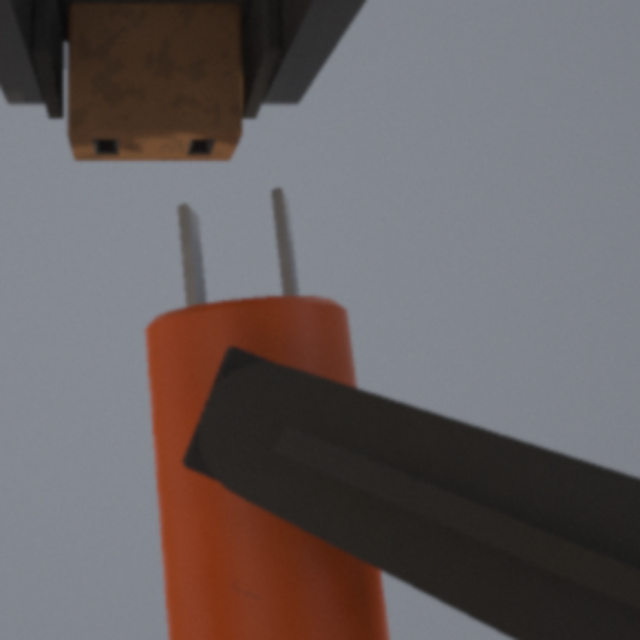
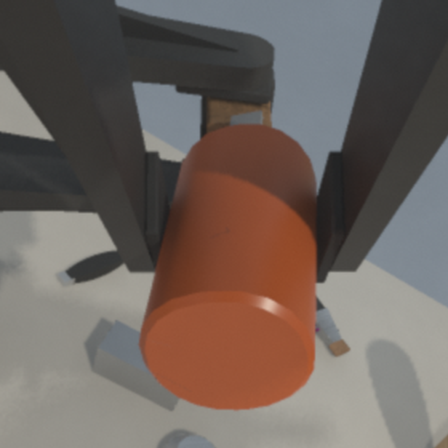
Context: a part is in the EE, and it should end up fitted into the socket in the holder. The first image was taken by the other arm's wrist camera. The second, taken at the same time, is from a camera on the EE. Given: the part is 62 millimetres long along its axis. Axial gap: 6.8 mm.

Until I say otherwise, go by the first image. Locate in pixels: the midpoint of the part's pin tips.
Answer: (233, 201)

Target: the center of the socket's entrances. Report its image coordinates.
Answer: (153, 147)

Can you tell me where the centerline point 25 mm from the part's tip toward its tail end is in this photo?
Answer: (251, 384)

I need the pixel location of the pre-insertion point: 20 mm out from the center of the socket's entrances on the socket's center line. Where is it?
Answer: (154, 295)

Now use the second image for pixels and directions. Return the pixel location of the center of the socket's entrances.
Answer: (236, 170)

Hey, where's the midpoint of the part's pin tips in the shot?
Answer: (253, 145)

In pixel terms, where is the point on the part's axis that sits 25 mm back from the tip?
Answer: (244, 216)

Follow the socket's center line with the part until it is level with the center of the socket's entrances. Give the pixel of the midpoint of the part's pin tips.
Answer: (252, 126)

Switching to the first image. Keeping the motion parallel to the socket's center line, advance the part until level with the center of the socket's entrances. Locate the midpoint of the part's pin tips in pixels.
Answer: (232, 152)

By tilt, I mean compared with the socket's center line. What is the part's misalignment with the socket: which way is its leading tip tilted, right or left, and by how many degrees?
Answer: Left, 5 degrees

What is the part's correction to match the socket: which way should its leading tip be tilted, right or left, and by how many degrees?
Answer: Right, 5 degrees

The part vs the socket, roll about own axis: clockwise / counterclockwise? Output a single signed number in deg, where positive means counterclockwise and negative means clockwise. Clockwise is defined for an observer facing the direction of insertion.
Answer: 18

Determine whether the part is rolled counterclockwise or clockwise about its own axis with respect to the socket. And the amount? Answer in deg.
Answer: Counterclockwise, 18°

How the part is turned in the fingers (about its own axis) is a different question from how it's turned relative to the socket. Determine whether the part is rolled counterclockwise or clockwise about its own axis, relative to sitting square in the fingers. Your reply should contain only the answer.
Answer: Counterclockwise

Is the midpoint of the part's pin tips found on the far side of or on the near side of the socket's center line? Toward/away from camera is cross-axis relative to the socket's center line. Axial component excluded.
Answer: Far side

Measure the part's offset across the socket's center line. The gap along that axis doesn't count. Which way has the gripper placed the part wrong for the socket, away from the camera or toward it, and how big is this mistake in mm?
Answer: Away from the camera, 4 mm.

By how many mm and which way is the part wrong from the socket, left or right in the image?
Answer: 11 mm right

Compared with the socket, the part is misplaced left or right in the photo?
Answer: Right

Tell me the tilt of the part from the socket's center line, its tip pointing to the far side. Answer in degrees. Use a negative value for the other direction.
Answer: 6
